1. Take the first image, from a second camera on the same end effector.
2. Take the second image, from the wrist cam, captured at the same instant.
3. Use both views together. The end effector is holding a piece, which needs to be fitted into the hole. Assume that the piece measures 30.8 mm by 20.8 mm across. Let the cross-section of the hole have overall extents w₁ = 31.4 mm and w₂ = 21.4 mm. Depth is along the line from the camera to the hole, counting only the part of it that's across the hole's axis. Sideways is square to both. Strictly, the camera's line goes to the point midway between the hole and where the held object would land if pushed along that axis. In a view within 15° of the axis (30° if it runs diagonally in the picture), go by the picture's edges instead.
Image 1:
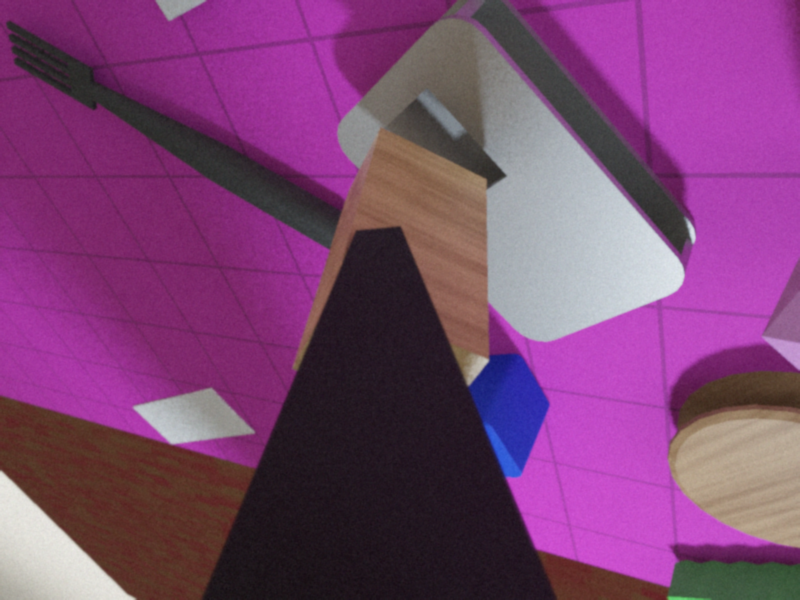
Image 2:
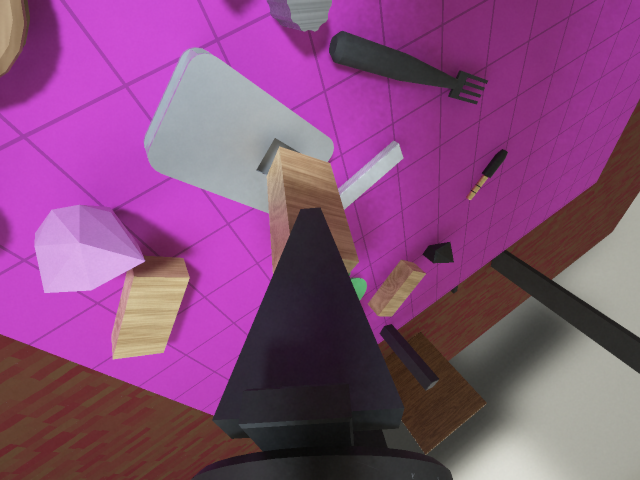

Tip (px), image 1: (416, 185)
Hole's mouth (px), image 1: (443, 152)
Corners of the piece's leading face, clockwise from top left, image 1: (380, 126), (486, 179), (448, 238), (348, 191)
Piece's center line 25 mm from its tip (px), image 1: (408, 235)
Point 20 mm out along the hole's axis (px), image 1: (411, 193)
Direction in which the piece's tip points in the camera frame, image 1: [0.09, -0.60, 0.79]
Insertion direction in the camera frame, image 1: [0.44, -0.65, 0.62]
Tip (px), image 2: (298, 169)
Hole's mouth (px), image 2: (286, 165)
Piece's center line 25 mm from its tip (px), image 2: (303, 199)
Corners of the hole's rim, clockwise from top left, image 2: (274, 137), (313, 161), (295, 189), (256, 170)
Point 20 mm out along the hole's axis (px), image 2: (301, 180)
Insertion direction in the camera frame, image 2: [-0.49, -0.57, 0.66]
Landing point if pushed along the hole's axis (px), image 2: (288, 160)
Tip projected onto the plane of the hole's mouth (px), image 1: (436, 159)
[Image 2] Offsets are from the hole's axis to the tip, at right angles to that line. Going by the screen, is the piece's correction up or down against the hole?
The correction is down on the screen.
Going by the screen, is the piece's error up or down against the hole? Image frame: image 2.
The error is up on the screen.
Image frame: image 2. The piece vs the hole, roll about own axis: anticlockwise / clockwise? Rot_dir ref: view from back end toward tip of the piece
Anticlockwise
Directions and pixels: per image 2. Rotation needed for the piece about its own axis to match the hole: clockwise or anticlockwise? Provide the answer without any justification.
Clockwise
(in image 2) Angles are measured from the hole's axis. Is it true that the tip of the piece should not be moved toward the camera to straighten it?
No
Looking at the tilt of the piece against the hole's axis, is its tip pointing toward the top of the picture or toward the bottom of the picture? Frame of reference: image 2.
Up
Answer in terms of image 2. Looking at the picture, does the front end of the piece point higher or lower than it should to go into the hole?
higher
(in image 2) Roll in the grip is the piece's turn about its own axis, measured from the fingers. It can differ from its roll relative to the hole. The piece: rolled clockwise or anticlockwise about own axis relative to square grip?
Clockwise
